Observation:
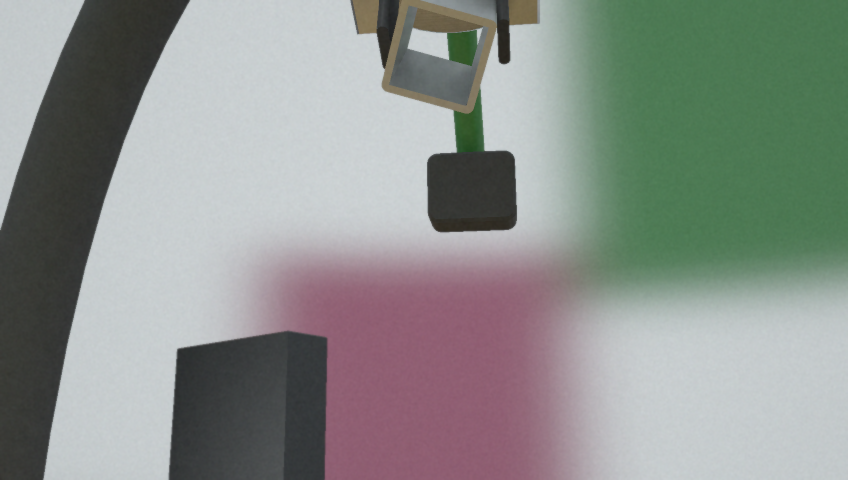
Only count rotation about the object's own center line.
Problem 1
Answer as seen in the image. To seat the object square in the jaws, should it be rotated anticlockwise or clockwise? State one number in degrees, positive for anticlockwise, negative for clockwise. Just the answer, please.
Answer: 18.6

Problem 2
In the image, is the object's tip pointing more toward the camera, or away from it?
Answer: toward
